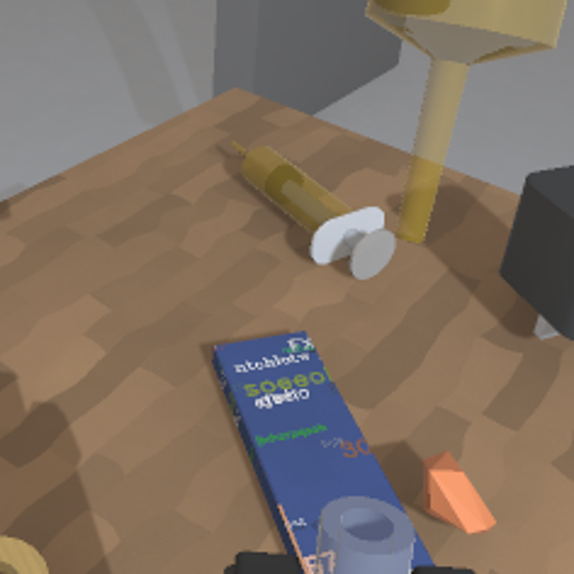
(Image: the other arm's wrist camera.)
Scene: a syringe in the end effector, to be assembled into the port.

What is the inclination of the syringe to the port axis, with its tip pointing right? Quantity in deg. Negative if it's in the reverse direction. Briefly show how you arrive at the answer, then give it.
Tip at (408, 238)
20 mm back along its center line: (453, 48)
If it were straight, that would be at (434, 45)
The difference has a component of 19.8 px right
At about 10.28 px/mm, that's 19.8 / 10.28 = 1.9 mm
Its rear end leans asin(1.9 / 20) = 5° that way, so its tip points left
Answer: -5
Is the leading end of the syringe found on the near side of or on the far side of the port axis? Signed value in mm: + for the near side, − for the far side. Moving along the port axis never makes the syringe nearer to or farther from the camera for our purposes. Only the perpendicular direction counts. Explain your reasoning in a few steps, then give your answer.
Tip at (408, 238), port at (367, 524)
Gap along the axis ≈ 28.7 mm
Pushed straight in, it lands at (377, 481)
Its miss has a component of 43.5 px to the far side
Scale that way ≈ 5.23 px/mm
Offset = 43.5 / 5.23 = 8.3 mm
Answer: -8.3
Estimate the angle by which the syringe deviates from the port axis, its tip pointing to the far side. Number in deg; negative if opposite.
-4
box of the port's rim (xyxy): [340, 507, 394, 541]
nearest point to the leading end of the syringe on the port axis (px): (401, 260)
